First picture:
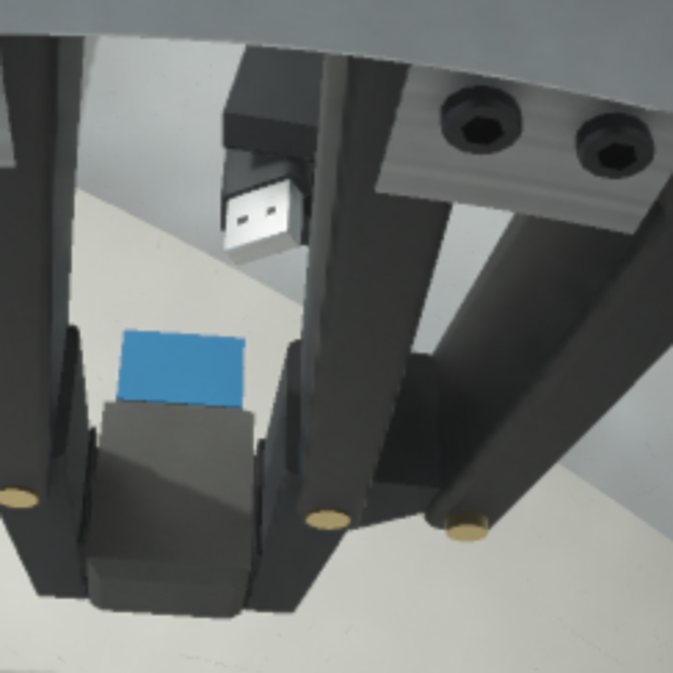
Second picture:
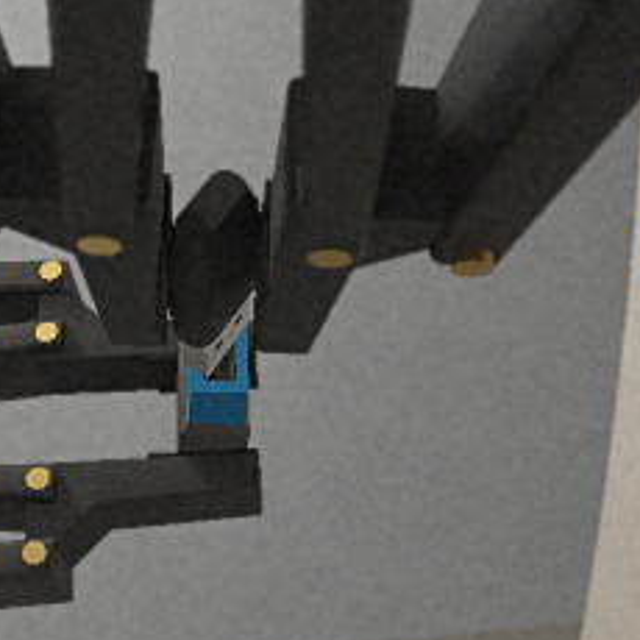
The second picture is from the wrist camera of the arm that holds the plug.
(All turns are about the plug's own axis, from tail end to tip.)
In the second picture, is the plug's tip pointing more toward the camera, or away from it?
away
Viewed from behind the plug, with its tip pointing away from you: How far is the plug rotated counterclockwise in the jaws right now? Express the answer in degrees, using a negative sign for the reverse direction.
-32
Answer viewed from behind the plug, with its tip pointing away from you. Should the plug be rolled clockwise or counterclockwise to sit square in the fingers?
counterclockwise
